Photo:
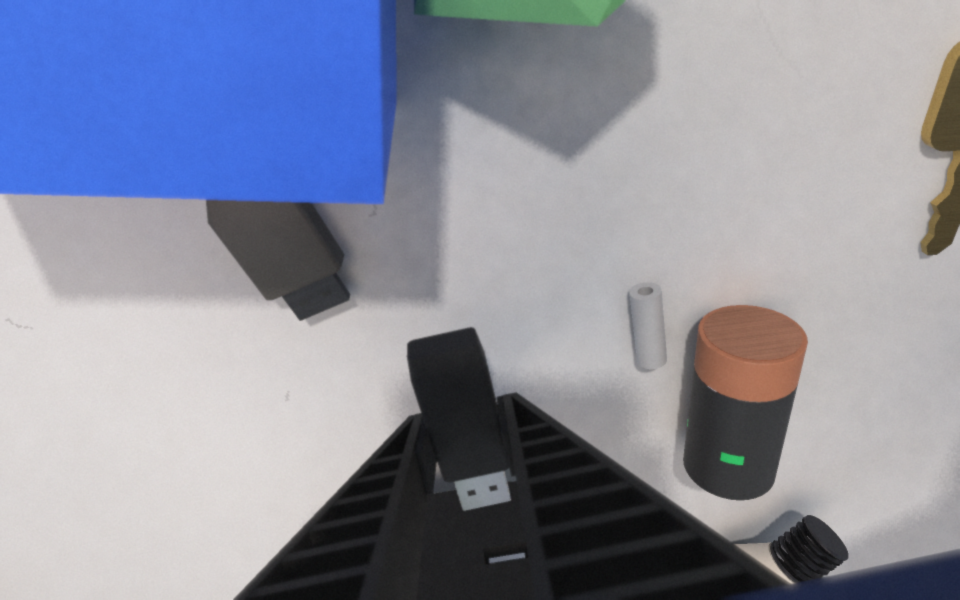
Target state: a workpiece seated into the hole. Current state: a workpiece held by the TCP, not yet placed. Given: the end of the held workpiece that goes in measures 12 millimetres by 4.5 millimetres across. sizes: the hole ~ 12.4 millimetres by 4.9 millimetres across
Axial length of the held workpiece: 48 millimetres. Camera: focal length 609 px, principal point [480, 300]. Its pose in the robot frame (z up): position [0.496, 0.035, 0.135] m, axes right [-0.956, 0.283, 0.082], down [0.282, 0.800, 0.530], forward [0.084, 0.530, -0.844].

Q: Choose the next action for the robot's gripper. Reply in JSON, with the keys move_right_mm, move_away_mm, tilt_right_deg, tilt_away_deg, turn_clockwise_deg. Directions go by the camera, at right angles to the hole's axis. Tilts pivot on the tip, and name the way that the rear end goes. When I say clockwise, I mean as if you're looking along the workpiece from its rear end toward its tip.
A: {"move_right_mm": 2.3, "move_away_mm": 1.1, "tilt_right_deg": 3, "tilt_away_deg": -2, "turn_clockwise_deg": 1}

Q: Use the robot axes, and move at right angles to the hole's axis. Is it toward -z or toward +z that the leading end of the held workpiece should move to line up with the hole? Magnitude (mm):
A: -z, 1.2 mm

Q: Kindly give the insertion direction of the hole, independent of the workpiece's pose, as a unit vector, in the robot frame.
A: [0.14, 0.99, 0.00]

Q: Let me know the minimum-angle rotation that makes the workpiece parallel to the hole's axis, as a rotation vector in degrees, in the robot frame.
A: [-2, 0, -3]

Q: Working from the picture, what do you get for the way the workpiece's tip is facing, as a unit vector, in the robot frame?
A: [0.09, 1.00, 0.03]

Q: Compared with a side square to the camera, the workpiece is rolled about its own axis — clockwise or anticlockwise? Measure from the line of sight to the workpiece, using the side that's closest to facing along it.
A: clockwise
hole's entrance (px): [506, 553]
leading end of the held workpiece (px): [486, 499]
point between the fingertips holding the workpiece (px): [467, 422]
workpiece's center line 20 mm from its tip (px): [469, 440]

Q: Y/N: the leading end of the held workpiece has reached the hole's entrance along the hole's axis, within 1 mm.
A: no
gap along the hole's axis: 24.2 mm
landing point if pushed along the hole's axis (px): [498, 558]
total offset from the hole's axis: 2.6 mm
